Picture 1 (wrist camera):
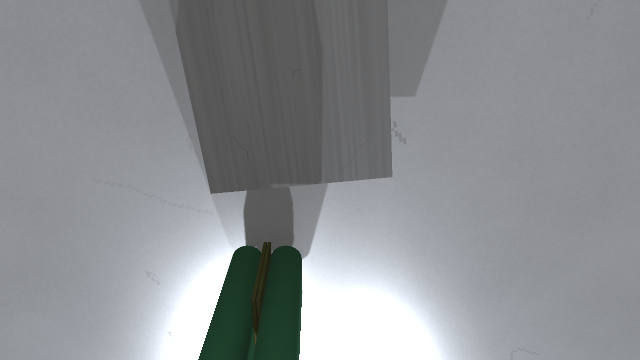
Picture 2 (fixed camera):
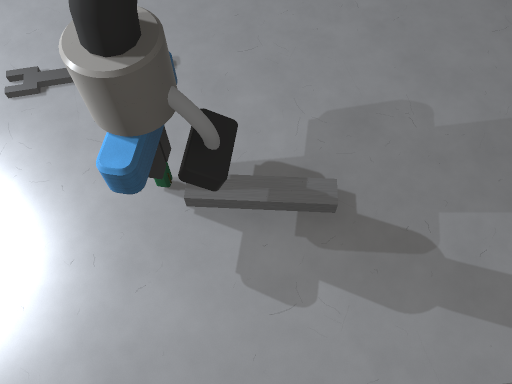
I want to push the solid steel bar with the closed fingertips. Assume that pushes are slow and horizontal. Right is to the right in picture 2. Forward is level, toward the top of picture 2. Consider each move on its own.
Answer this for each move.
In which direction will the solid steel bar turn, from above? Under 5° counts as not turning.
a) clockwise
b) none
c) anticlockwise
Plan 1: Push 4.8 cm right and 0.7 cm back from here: b
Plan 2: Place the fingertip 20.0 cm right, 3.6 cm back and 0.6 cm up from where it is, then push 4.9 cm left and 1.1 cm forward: b
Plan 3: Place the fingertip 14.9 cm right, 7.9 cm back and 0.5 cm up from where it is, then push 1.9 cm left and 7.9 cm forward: c
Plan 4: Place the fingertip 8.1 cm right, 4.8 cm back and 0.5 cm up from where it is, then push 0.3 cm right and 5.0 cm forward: a
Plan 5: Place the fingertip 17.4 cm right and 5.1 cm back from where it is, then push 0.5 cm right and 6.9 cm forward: c
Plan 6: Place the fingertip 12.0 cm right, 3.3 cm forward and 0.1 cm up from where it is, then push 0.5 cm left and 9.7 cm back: a
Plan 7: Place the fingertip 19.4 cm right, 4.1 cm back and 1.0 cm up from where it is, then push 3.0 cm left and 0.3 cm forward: b
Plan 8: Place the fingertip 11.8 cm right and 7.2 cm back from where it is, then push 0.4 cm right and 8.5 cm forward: c
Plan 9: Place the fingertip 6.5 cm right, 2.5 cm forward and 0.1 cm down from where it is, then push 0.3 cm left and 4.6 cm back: c
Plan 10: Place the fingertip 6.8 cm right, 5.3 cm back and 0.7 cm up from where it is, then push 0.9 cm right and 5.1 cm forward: a
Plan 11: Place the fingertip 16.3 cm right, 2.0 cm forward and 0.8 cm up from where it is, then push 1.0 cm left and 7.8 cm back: a
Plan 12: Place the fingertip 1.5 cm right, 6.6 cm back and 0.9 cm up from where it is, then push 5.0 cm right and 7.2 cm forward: a
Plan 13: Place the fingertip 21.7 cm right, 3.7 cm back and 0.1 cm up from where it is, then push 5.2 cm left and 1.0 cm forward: b
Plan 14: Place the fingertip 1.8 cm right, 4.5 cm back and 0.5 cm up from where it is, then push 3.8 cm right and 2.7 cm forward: a
